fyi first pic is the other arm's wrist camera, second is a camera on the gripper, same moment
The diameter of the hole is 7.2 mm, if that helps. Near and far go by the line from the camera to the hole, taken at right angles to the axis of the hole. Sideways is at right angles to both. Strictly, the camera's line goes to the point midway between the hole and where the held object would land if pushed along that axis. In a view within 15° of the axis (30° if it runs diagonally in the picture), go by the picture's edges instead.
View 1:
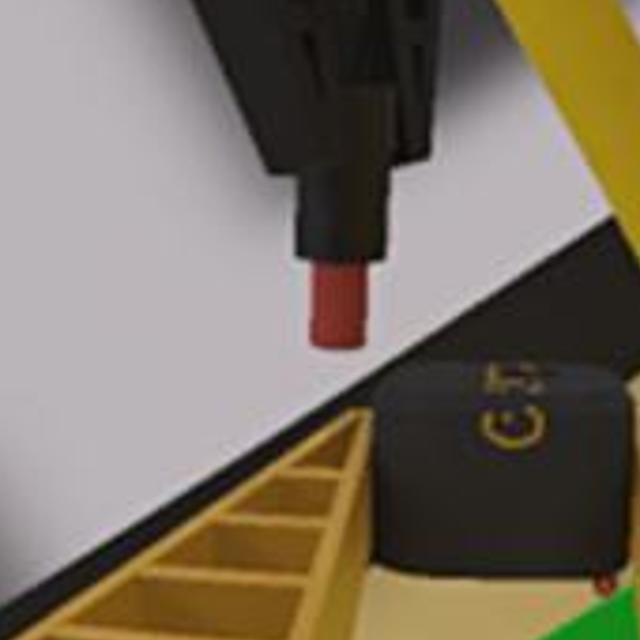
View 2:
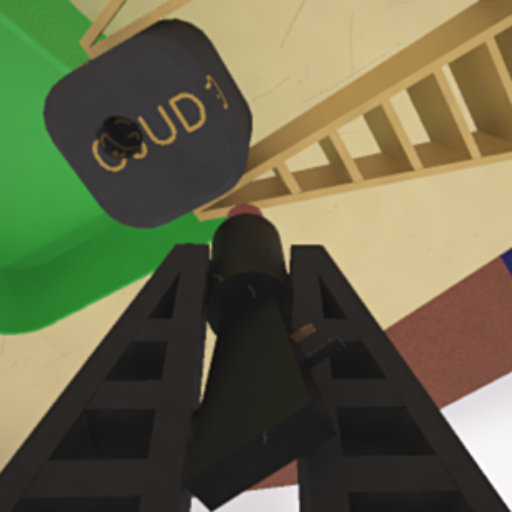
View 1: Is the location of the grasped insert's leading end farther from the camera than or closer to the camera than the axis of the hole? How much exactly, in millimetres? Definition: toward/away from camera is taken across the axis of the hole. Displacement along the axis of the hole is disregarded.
Closer, 10.1 mm

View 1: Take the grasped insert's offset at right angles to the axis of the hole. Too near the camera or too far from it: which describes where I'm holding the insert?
Too near the camera.

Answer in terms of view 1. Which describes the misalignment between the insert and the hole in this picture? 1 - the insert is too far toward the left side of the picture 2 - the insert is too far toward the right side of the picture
1

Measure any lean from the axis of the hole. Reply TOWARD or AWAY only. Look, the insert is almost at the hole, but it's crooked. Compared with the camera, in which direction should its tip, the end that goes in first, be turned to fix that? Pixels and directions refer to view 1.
TOWARD

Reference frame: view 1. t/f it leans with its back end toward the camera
true

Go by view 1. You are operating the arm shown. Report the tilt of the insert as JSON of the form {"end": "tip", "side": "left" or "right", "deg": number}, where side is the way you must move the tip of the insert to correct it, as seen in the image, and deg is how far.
{"end": "tip", "side": "right", "deg": 2}

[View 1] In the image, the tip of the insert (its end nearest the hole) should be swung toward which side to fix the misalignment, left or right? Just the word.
right
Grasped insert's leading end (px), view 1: (337, 345)
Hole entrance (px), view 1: (525, 373)
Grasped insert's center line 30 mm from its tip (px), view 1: (347, 64)
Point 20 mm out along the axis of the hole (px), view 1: (528, 201)
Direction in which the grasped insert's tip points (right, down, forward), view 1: [-0.04, 0.99, 0.16]
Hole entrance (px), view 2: (119, 138)
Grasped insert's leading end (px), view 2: (245, 221)
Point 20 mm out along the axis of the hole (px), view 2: (77, 190)
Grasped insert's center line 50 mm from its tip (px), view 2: (259, 455)
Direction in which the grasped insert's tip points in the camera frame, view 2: [-0.10, -0.28, 0.95]
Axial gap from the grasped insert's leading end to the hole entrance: 4.2 mm
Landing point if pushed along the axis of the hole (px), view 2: (246, 209)
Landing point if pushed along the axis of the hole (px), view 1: (337, 383)
